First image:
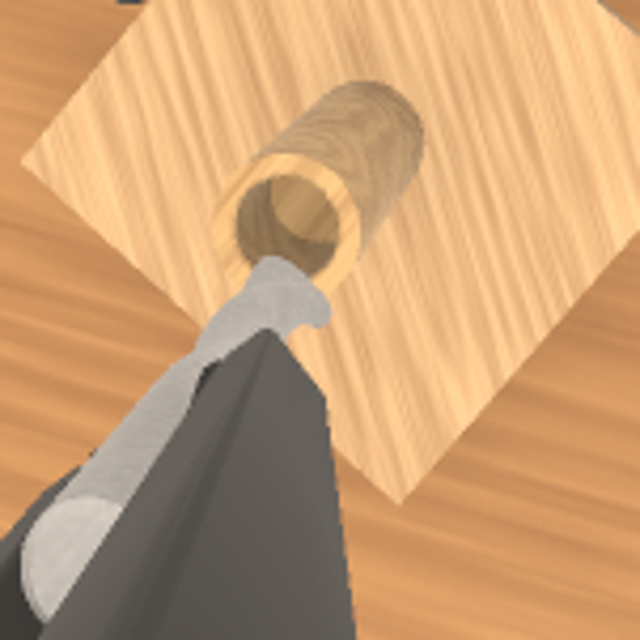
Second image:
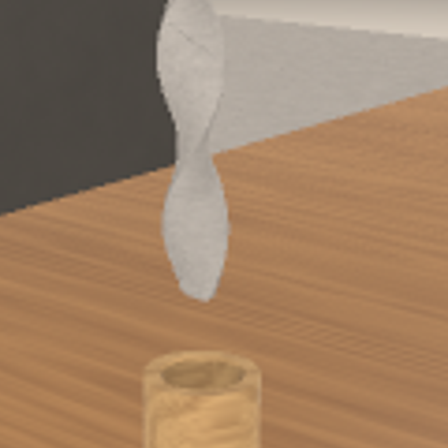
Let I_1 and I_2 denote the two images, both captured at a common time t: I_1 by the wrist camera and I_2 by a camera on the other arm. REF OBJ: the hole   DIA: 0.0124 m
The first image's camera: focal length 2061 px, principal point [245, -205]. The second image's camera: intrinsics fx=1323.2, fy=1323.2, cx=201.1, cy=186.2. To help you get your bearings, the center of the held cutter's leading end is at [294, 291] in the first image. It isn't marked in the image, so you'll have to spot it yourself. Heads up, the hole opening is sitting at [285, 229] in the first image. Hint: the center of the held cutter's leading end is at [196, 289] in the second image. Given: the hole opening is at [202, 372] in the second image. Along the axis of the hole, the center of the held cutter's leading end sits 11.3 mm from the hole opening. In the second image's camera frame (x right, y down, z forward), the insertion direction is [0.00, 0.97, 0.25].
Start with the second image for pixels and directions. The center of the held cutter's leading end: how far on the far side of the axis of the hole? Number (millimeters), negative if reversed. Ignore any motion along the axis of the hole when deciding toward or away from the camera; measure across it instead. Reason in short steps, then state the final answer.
The second image: leading end at [196, 289], hole at [202, 372]
The first image: leading end at [294, 291], hole at [285, 229]
Let g be the gap along the axis, d the offset away from the second image's camera, and s the offset to the right in the second image
s ≈ -0.9 mm
In the second image it looks 12.5 mm out along the axis: 0.92 g + 0.39 d = 12.5
In the first image it looks 5.2 mm across the axis (right is positive): 0.92 d - 0.39 s = 5.2
Solving: g = 11.4 mm, d = 5.3 mm
Final answer: 5.3

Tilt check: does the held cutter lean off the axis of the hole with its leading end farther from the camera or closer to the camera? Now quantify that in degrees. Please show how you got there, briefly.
If it were straight, the held cutter would be seen about 71° from end-on
It's seen about 70° from end-on
Its rear end leans 71 - 70 = 1° closer to the camera, so its leading end points farther from the camera
Final answer: Farther, 1°

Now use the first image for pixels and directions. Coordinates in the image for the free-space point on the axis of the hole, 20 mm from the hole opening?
[251, 267]

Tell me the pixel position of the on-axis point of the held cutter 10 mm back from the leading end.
[279, 312]

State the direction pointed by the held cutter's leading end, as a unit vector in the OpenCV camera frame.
[0.18, 0.02, 0.98]

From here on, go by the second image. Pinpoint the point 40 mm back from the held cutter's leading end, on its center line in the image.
[190, 27]

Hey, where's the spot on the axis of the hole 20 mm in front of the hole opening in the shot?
[202, 245]

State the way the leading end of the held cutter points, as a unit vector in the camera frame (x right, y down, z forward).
[0.02, 0.96, 0.26]

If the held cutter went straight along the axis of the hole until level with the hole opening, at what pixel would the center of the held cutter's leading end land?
[196, 358]

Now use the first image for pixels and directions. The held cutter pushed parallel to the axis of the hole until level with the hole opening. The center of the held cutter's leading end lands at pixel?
[311, 268]

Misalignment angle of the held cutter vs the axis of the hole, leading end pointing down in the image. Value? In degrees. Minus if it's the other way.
1

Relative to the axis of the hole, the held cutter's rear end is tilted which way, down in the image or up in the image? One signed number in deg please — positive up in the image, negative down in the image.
1
